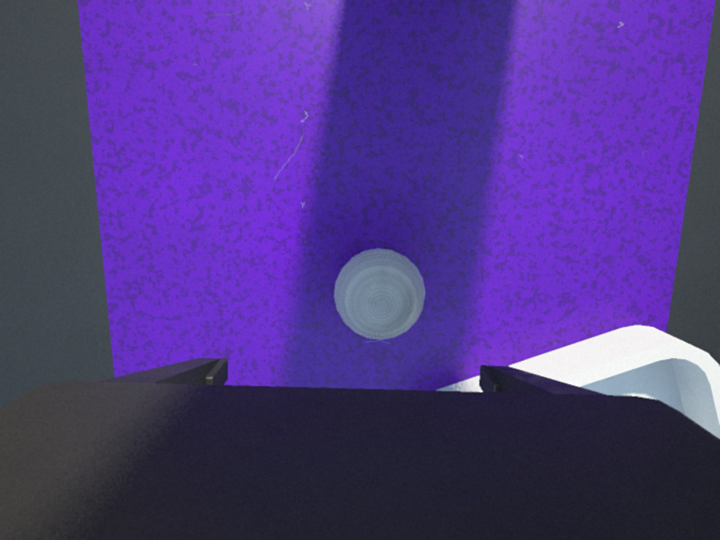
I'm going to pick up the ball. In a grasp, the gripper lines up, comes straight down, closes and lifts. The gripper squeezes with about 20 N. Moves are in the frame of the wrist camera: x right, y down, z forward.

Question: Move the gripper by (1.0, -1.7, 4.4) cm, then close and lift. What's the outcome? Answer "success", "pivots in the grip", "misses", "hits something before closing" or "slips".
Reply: misses

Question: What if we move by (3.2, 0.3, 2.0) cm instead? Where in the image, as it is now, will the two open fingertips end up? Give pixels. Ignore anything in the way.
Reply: (325, 363) and (546, 369)

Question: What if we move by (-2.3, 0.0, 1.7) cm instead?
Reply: (182, 358) and (407, 364)

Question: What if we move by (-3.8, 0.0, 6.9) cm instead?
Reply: (194, 336) and (365, 341)

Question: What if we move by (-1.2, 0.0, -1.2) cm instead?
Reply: (176, 377) and (450, 384)

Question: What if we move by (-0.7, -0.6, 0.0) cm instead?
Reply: (208, 349) and (459, 356)

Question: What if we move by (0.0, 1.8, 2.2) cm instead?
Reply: (245, 401) and (463, 407)

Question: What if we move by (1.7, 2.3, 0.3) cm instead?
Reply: (281, 431) and (526, 437)

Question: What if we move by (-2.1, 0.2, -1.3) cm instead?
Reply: (147, 384) and (423, 391)
